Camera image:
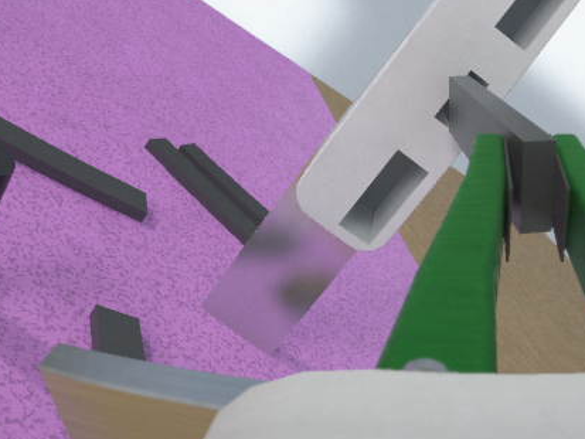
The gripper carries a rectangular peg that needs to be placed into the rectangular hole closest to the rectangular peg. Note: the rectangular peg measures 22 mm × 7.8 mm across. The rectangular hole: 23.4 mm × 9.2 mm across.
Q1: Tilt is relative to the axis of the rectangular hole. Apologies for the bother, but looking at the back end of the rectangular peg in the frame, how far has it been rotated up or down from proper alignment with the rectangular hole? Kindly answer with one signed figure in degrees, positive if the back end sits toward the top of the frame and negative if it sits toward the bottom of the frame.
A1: -3°
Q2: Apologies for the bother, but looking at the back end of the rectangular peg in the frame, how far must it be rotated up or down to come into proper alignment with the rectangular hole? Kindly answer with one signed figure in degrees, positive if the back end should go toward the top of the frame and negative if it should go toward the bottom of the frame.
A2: +3°
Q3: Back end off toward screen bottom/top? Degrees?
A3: Toward screen bottom, 3°
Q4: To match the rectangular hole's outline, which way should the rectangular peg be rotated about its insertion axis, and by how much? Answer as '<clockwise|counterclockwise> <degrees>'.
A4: clockwise 39
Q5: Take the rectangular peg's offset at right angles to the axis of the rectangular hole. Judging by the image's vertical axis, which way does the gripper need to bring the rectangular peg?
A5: Up
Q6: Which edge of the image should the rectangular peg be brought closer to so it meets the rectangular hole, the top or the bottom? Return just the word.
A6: top
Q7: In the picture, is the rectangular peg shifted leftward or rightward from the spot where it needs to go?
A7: It's shifted leftward.
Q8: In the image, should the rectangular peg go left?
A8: No
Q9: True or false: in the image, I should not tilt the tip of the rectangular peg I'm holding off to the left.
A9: True
